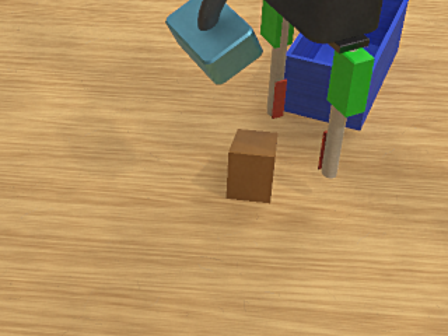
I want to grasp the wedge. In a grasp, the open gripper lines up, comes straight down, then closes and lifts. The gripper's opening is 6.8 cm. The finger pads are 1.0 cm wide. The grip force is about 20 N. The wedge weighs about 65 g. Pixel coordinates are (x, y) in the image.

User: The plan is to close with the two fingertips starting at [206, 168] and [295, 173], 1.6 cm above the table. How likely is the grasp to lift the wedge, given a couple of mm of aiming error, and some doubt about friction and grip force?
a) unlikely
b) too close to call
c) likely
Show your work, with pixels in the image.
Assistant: Way in: clear.
The fingers overlap it by 2.5 cm from their tips.
Width at the pads: 3.4 cm
Once gripped, the pads press on it head-on.
Weight: about 65 g
Center of mass: [252, 160], 1.4 cm horizontally from the middle of where it's gripped
The pads can hold that.
Answer: c
